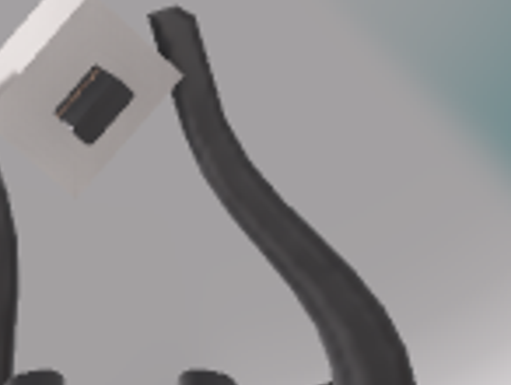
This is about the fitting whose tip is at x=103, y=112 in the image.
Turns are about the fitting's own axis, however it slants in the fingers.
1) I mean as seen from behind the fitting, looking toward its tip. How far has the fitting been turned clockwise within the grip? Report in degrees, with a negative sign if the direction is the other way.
31

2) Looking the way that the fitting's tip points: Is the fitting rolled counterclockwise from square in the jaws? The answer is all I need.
no
